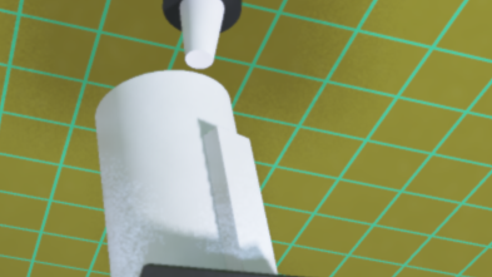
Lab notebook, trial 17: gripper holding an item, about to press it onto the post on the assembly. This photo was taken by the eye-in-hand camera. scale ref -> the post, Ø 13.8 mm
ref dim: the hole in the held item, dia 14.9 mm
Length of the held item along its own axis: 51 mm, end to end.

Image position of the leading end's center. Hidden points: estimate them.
x=163, y=111
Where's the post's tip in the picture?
x=199, y=59
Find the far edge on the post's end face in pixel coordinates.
x=198, y=68
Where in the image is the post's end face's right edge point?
x=213, y=60
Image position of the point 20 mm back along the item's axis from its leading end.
x=182, y=238
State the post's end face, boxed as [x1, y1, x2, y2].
[185, 50, 213, 68]
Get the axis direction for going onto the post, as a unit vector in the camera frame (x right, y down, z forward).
[0.04, -0.79, 0.61]
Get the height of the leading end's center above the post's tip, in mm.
12.7 mm
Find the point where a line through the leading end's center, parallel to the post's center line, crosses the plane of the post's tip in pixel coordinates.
x=168, y=44
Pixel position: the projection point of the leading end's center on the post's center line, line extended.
x=196, y=126
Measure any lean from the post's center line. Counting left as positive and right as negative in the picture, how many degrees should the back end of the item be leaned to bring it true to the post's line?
10°
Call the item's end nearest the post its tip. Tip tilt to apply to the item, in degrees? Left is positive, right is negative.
-10°
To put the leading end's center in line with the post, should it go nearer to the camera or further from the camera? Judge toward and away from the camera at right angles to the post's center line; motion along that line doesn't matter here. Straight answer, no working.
Further
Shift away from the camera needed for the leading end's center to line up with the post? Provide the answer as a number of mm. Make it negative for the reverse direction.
2.9
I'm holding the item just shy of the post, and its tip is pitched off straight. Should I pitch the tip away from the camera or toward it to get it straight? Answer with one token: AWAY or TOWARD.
AWAY
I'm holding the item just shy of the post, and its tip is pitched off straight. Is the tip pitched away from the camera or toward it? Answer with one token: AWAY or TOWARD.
TOWARD
